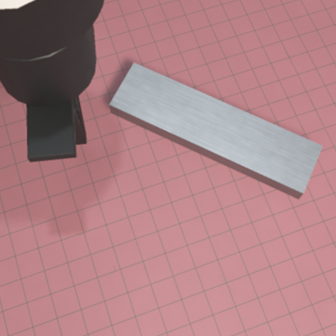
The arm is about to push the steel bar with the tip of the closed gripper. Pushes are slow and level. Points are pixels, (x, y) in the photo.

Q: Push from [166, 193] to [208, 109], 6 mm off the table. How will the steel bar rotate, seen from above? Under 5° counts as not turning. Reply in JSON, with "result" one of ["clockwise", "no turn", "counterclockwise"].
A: {"result": "clockwise"}
